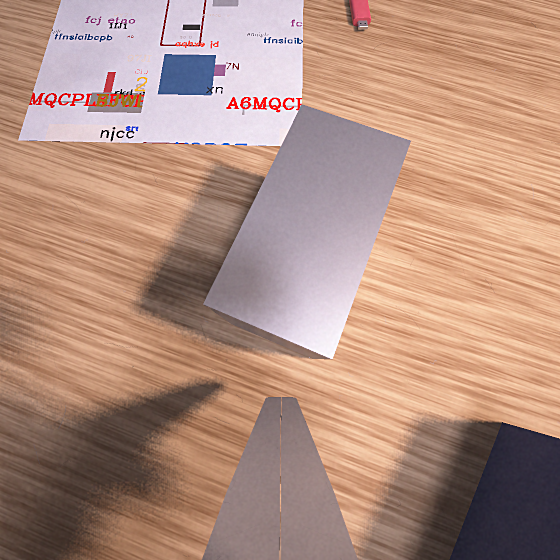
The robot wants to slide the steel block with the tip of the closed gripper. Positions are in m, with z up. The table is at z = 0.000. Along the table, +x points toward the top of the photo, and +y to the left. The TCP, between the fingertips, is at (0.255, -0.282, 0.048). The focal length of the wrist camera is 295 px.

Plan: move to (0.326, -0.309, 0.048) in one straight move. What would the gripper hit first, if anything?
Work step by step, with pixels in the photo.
Path of the gripper's tip: (281, 400) to (336, 246)
Height above the table: 0.048 m to 0.048 m
After 0.021 m, a finger hits the steel block at (312, 352).
Answer: The steel block
